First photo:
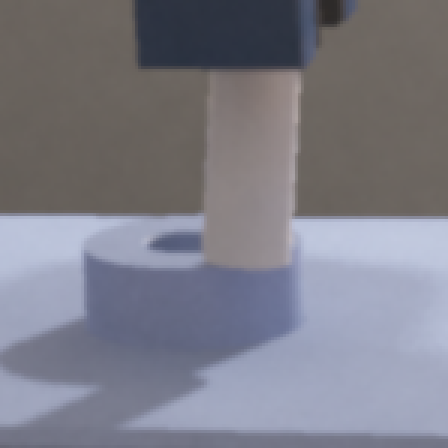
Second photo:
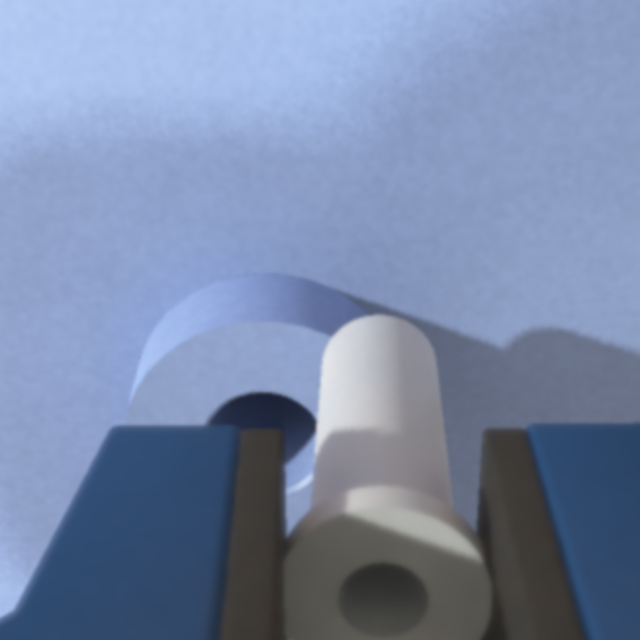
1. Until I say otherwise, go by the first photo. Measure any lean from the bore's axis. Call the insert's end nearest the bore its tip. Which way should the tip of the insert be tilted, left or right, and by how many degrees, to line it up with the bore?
Right, 5 degrees
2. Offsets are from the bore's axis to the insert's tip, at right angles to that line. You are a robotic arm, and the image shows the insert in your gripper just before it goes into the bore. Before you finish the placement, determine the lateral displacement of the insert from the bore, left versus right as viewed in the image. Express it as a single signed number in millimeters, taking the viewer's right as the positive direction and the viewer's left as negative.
+5.0 mm
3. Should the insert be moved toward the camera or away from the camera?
away from the camera
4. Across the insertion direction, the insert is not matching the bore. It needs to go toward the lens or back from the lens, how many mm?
Back from the lens, 9.6 mm.
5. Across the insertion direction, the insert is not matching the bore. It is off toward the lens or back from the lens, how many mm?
Toward the lens, 9.6 mm.
